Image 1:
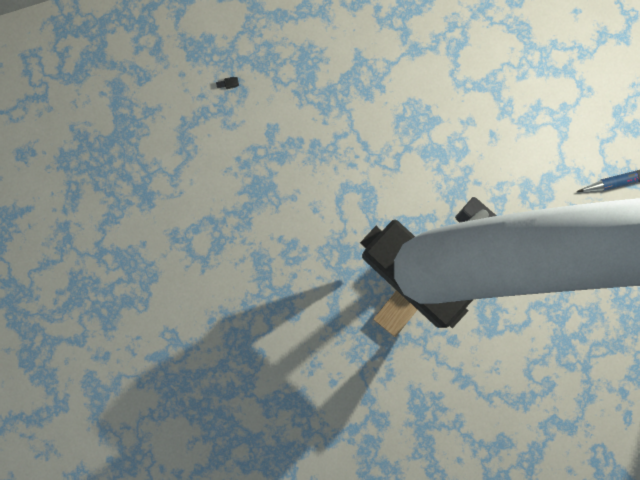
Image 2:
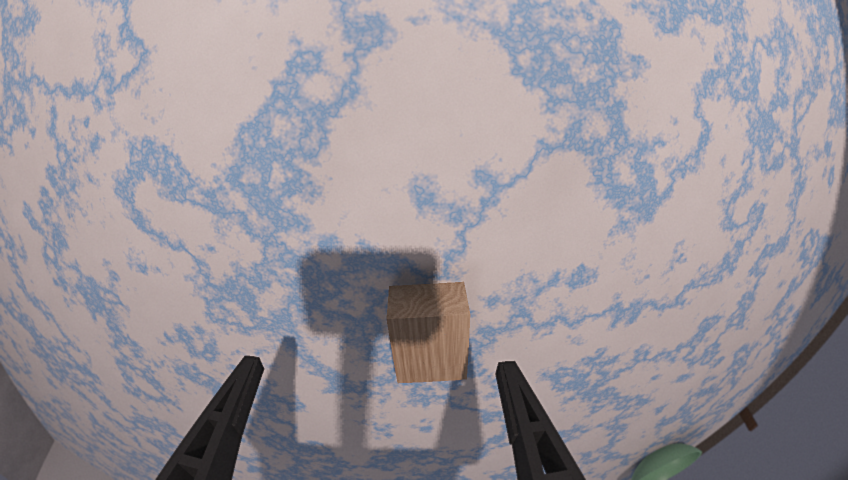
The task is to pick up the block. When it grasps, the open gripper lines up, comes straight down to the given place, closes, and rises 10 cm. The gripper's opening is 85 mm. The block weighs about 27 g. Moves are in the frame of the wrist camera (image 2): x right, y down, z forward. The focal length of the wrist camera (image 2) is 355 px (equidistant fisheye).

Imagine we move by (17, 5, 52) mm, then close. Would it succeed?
Yes

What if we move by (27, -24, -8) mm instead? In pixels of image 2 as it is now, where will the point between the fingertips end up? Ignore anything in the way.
(455, 307)

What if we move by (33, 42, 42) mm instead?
(457, 416)
